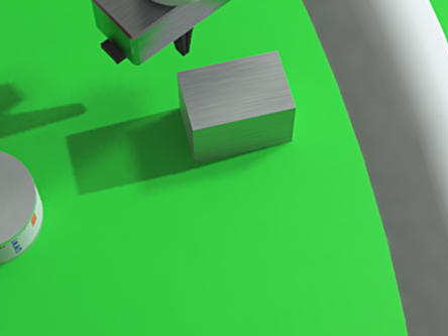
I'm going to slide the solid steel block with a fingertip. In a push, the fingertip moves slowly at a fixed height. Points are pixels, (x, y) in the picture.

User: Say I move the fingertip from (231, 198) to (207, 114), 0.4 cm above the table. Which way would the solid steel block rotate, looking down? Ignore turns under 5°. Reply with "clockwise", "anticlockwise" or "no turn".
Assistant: clockwise
